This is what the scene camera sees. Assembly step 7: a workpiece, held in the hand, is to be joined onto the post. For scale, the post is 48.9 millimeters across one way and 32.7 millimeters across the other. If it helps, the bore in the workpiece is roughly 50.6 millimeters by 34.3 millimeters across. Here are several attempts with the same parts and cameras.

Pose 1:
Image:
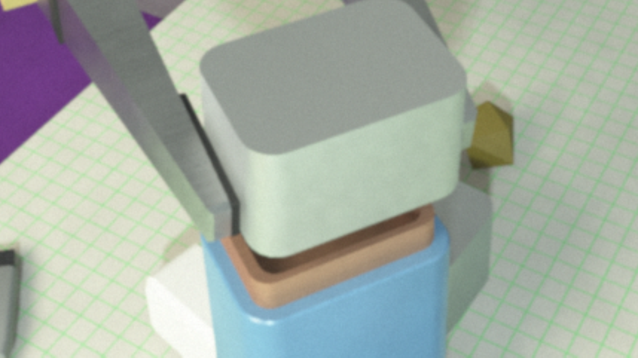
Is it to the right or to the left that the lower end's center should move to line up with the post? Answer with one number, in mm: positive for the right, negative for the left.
-3

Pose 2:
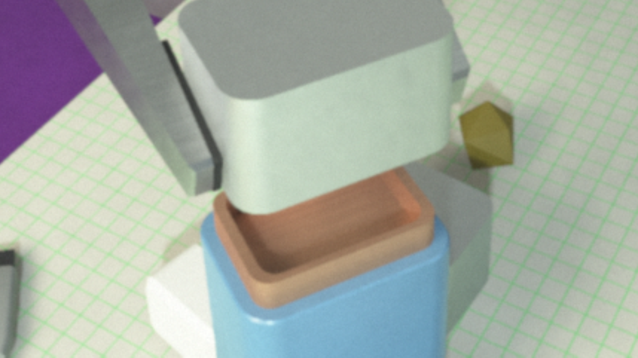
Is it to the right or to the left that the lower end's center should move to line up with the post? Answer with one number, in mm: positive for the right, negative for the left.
0

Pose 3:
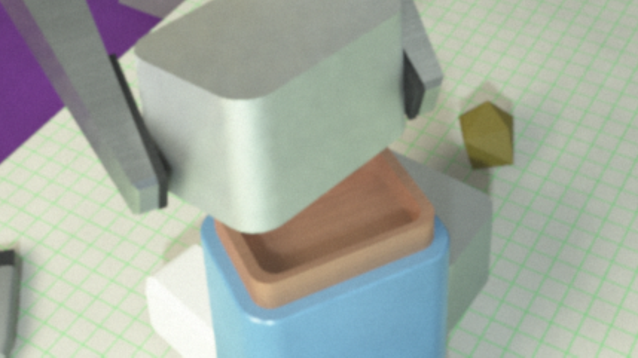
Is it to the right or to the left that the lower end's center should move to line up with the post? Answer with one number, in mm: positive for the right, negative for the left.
9

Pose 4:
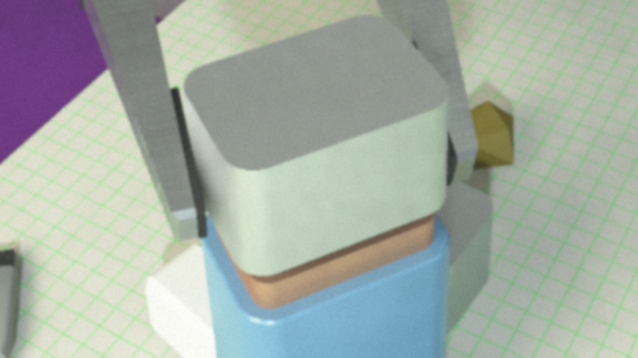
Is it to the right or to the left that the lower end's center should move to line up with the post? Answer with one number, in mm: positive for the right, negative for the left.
1

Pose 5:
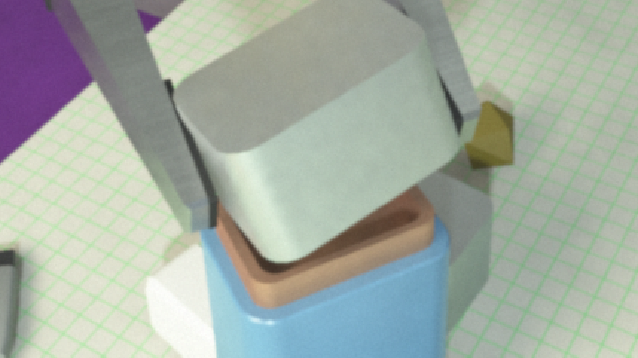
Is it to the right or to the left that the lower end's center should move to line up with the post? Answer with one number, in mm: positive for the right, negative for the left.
-4

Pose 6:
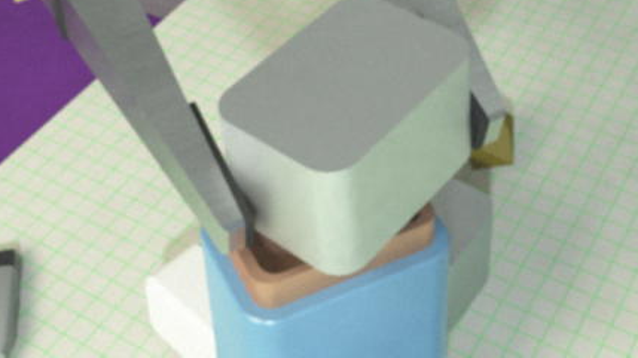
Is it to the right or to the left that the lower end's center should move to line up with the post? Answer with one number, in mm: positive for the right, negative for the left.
-8

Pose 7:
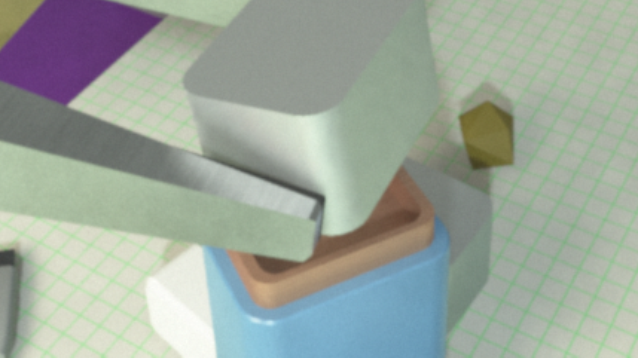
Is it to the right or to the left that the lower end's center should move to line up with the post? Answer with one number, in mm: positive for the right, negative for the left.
-3

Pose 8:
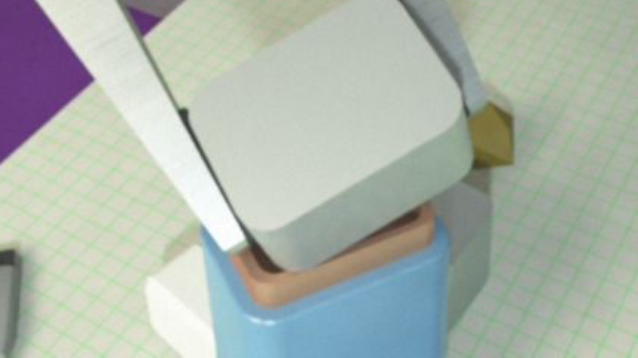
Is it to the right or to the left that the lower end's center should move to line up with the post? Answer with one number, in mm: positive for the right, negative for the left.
-6
